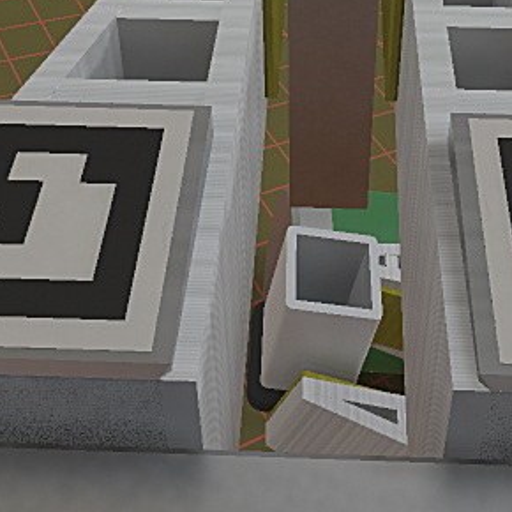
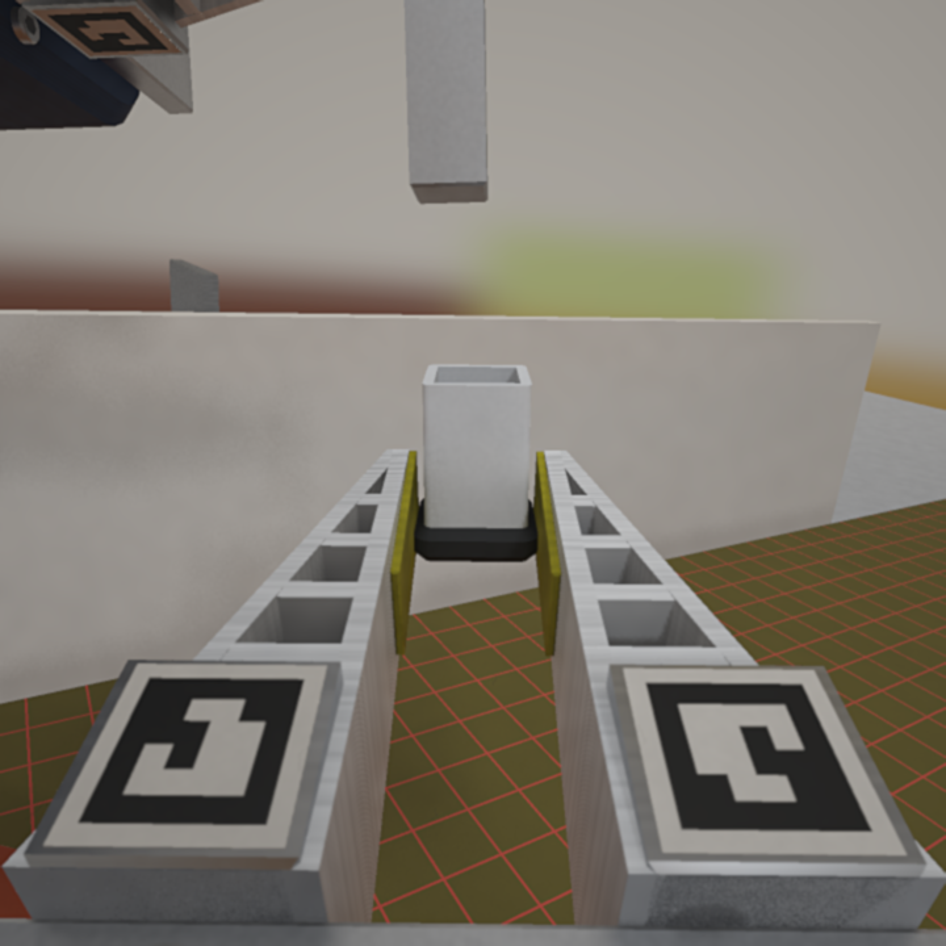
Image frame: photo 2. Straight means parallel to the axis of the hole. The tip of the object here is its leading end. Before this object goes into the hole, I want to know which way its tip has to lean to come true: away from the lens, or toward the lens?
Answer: Away from the lens

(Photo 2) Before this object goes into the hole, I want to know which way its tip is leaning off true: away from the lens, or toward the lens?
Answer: Toward the lens

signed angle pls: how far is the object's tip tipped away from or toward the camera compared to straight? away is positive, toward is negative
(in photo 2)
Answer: -11.5°

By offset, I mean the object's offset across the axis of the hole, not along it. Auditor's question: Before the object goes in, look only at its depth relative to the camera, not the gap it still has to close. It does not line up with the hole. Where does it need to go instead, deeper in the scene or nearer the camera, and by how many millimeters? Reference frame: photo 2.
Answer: Nearer the camera, 5.7 mm

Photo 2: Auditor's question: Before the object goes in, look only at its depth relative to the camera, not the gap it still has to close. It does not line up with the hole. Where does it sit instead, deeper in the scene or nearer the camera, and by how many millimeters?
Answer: Deeper in the scene, 5.7 mm

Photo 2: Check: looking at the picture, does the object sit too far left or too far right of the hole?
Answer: Too far left

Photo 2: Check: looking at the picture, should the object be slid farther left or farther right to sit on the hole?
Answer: Farther right

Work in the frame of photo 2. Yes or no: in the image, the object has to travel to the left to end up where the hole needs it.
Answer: No
